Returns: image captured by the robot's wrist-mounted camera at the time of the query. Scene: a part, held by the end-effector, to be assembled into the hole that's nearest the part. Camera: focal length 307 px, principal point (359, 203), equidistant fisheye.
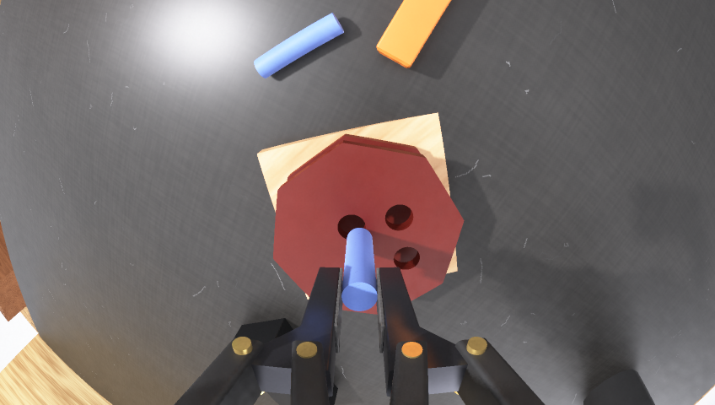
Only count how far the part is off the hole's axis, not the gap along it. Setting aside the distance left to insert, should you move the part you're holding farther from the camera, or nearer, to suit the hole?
Nearer
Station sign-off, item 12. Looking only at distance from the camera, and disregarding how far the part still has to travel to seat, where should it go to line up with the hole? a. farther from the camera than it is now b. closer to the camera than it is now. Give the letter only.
b
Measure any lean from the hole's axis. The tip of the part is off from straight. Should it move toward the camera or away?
toward
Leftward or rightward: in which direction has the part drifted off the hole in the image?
Rightward
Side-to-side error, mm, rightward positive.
4 mm
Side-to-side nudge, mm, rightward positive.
-4 mm
